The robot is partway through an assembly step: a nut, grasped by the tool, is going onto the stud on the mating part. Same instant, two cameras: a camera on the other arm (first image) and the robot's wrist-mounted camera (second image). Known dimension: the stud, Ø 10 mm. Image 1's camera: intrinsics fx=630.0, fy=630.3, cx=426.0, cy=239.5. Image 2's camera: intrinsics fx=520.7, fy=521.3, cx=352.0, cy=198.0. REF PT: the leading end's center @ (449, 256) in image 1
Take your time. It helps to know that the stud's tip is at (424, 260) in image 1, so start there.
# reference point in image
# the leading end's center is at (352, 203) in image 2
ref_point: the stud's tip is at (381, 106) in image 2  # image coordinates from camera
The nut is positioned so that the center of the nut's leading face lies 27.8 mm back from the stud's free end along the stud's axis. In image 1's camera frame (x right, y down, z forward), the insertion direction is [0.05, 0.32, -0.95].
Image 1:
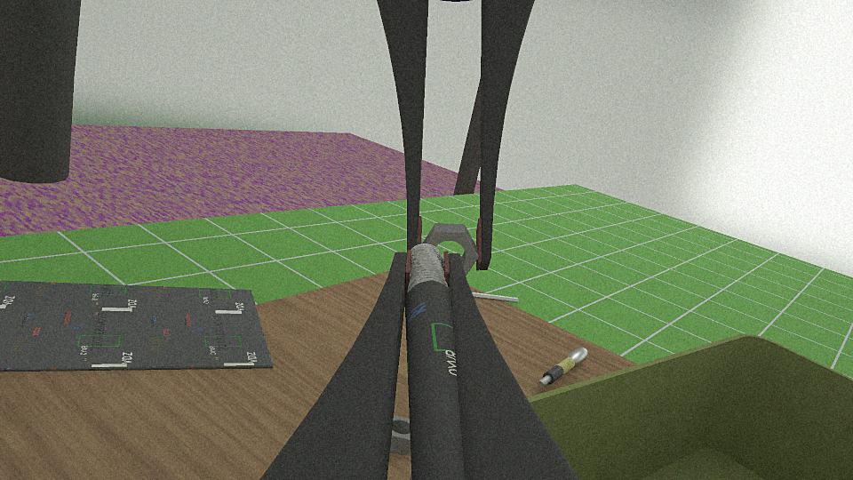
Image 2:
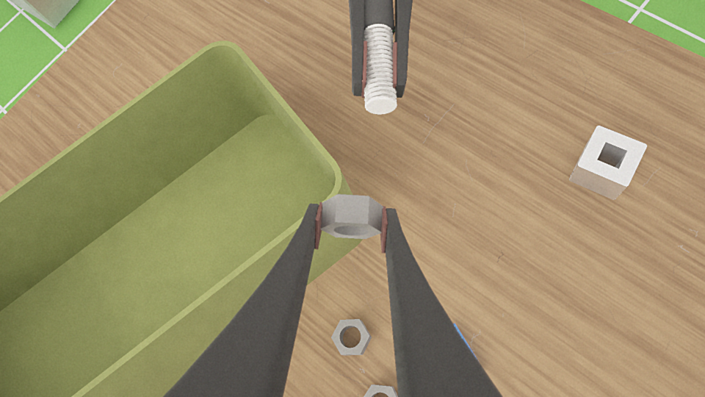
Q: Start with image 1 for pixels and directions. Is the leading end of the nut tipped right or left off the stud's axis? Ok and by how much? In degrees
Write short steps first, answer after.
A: Leading end at (449, 256)
10 mm back along its center line: (448, 245)
If it were straight, that would be at (446, 245)
The difference has a component of 2.4 px right
At about 3.09 px/mm, that's 2.4 / 3.09 = 0.8 mm
Its rear end leans asin(0.8 / 10) = 5° that way, so its leading end points left
Answer: Left, 5°
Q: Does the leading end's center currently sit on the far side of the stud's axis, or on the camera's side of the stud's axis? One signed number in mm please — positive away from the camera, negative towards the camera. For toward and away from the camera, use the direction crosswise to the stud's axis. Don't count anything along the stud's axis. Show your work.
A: Image 1: leading end at (449, 256), stud at (424, 260)
Image 2: leading end at (352, 203), stud at (381, 106)
Let g be the gap along the axis, d the offset away from image 1's camera, and s the offset to the right in image 1
s ≈ 7.1 mm
In image 1 it looks 0.3 mm out along the axis: 0.35 g - 0.93 d + 0.06 s = 0.3
In image 2 it looks 28.2 mm out along the axis: 0.87 g + 0.47 d - 0.14 s = 28.2
Solving: g = 27.8 mm, d = 10.6 mm
Answer: 10.6
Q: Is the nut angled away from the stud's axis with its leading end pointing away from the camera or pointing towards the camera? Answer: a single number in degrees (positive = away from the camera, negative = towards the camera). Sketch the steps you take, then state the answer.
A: Leading end at (449, 256)
10 mm back along its center line: (448, 245)
If it were straight, that would be at (446, 245)
The difference has a component of 0.5 px away from the camera
At about 2.91 px/mm, that's 0.5 / 2.91 = 0.2 mm
Its rear end leans asin(0.2 / 10) = 1° that way, so its leading end points towards the camera
Answer: -1
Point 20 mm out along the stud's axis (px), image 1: (421, 236)
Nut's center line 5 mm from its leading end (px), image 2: (351, 219)
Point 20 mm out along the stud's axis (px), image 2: (383, 167)
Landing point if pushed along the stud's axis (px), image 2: (350, 121)
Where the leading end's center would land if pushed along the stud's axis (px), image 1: (457, 292)
